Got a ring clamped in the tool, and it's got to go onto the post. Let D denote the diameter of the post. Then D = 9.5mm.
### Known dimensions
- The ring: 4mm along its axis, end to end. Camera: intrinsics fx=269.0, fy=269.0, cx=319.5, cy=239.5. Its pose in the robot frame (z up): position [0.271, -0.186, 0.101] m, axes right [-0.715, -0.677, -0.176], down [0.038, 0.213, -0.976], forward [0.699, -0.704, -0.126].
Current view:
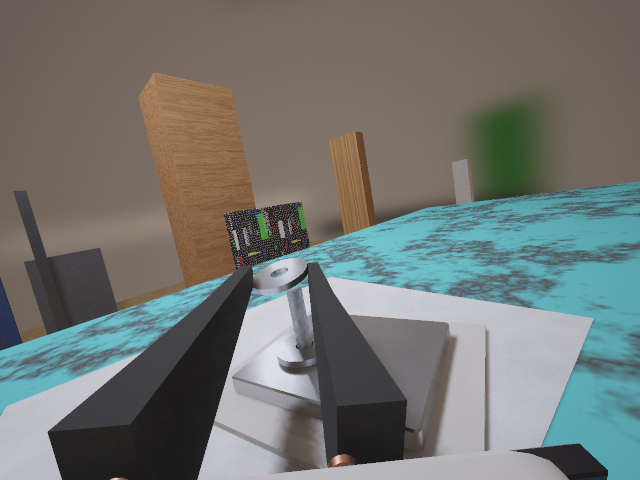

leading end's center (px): (281, 278)
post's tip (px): (293, 289)
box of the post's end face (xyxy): [286, 286, 301, 292]
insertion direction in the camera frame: [0.18, 0.98, 0.13]
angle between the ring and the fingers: 84°
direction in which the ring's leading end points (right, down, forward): [0.28, 0.89, 0.35]
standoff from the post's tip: 7 mm
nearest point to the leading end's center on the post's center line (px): (291, 277)
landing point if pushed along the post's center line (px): (283, 289)

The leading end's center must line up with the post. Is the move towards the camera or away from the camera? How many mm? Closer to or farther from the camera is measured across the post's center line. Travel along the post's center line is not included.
5 mm towards

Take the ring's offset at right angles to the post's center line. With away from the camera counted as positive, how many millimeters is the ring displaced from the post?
5 mm

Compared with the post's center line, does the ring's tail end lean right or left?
left

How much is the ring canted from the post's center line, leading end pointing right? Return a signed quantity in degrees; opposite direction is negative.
9

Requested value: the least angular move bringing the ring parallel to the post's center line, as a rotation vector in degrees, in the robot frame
[14, 4, 0]

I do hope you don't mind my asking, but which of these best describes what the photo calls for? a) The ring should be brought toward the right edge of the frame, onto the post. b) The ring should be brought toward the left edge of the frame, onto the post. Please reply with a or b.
a

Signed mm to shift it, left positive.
-6 mm

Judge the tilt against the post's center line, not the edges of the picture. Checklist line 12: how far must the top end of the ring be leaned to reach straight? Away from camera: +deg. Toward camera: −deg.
12°

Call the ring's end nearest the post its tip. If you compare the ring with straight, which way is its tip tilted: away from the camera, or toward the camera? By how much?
Away from the camera, 12 degrees

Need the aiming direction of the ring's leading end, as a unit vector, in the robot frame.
[0.07, -0.25, -0.97]

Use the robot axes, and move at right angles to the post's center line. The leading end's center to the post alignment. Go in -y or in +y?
-y
